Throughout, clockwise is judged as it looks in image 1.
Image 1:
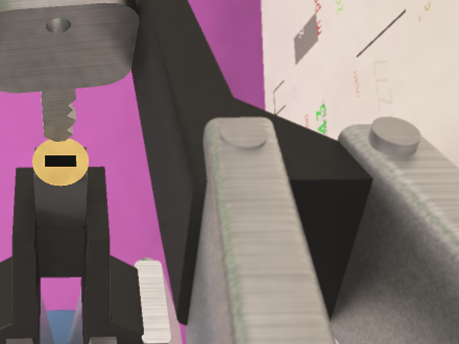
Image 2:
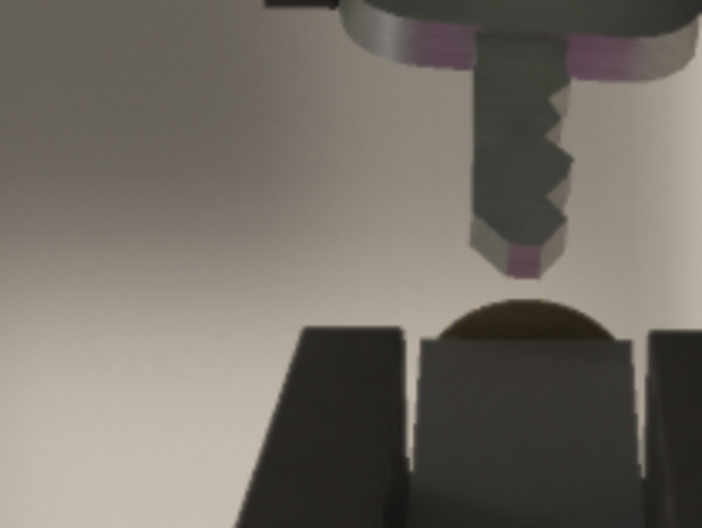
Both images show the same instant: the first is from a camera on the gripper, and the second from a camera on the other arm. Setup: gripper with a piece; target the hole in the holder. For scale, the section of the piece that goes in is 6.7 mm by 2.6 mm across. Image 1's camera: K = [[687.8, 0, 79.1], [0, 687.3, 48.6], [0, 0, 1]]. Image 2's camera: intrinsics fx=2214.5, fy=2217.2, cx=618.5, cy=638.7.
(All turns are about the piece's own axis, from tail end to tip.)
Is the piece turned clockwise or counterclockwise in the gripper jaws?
counterclockwise
